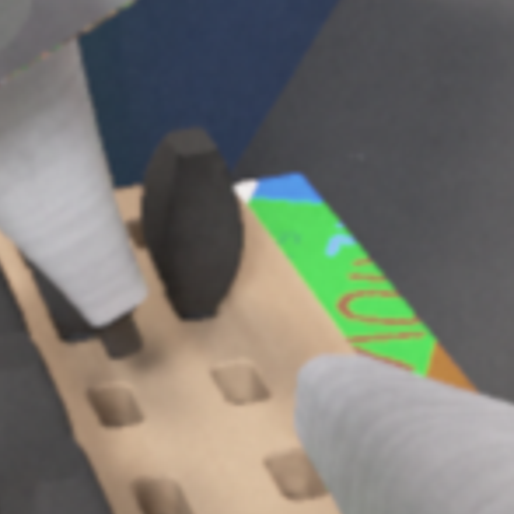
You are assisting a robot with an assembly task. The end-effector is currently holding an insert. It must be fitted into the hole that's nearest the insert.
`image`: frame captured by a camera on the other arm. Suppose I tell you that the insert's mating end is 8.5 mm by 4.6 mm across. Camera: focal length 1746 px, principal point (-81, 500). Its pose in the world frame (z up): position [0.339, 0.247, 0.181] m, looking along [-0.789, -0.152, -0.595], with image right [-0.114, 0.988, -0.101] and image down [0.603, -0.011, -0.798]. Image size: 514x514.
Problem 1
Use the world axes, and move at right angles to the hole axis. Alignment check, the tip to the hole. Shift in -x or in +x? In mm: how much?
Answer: -x, 3 mm
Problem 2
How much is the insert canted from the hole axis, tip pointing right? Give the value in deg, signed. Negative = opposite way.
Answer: 14
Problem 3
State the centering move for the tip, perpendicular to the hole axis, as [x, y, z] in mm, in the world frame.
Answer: [-2.8, -0.8, 0.0]
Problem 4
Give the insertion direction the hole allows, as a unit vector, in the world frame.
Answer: [0.00, 0.00, -1.00]
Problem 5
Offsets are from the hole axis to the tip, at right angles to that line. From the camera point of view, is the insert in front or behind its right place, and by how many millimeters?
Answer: In front, 3 mm
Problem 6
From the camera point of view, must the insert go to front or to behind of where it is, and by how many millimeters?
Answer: To behind, 3 mm
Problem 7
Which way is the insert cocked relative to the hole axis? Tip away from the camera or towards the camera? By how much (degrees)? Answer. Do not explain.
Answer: Away, 27°
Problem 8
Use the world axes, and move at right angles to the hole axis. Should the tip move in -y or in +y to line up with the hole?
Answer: -y
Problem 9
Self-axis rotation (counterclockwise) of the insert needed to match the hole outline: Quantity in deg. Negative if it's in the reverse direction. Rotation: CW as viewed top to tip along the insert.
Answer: 0
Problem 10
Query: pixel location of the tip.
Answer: (118, 330)
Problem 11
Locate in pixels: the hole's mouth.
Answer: (115, 404)
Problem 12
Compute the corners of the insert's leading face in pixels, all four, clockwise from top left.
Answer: (91, 312), (124, 297), (146, 348), (112, 364)
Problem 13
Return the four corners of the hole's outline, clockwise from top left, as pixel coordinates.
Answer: (85, 389), (127, 381), (147, 420), (104, 428)
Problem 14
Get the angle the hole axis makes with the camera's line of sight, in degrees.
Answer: 56°
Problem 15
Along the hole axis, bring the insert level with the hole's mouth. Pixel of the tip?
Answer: (121, 417)
